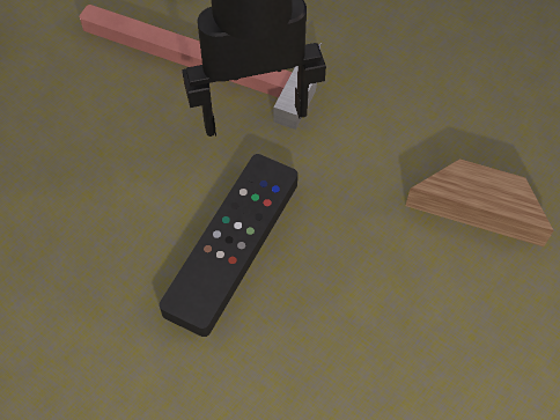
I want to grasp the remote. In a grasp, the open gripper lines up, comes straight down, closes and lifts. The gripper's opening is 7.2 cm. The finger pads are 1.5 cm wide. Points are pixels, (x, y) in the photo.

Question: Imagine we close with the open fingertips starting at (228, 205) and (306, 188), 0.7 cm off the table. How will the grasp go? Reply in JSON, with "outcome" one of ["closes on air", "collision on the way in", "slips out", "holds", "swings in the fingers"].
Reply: {"outcome": "collision on the way in"}
